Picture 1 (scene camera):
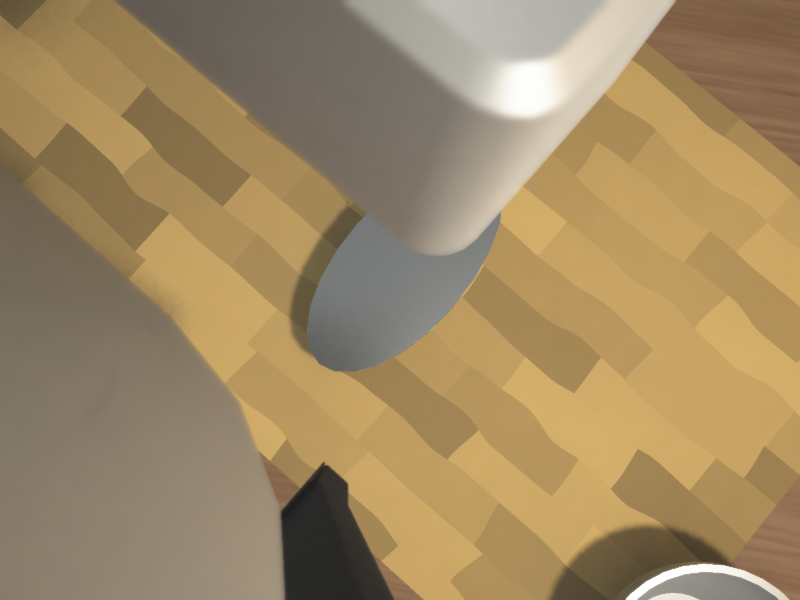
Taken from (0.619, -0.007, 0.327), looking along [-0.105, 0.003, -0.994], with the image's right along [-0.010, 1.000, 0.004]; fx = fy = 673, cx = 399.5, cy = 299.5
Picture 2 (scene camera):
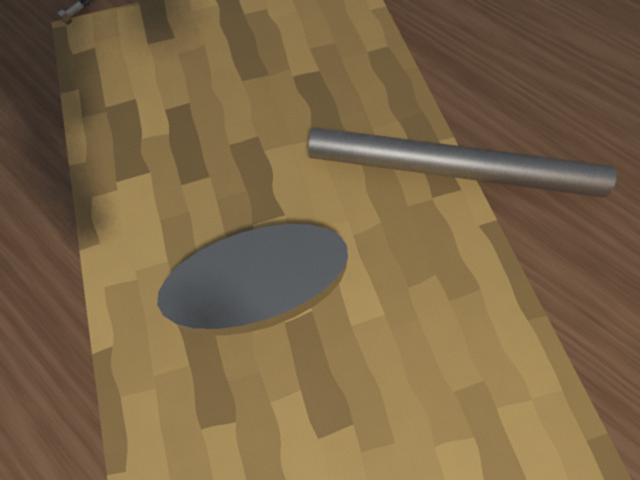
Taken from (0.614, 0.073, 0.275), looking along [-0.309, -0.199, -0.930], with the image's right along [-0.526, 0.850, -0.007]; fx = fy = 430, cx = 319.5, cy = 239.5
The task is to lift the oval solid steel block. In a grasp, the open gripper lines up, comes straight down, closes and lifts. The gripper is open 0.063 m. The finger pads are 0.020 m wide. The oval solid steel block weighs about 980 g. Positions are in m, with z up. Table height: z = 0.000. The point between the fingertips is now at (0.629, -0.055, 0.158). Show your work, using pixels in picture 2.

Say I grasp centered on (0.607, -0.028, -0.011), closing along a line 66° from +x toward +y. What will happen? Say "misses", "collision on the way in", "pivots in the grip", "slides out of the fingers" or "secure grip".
Open fingertips: (179, 277) and (224, 354)
Their height above the table: -0.011 m
Way in: a finger hits the table at (235, 344).
Answer: collision on the way in
